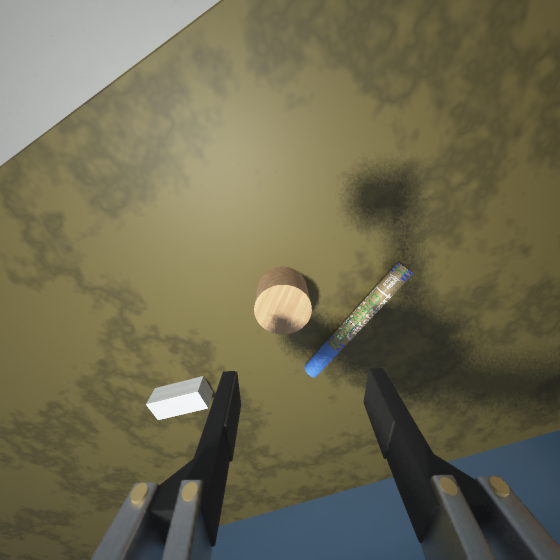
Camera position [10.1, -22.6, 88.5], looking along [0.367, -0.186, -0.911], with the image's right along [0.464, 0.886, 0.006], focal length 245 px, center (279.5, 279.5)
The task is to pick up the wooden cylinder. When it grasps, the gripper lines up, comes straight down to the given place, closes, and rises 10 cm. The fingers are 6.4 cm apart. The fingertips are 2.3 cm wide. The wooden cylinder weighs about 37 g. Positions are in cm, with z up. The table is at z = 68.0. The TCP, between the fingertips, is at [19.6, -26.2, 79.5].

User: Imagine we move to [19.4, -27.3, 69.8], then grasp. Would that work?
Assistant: Yes
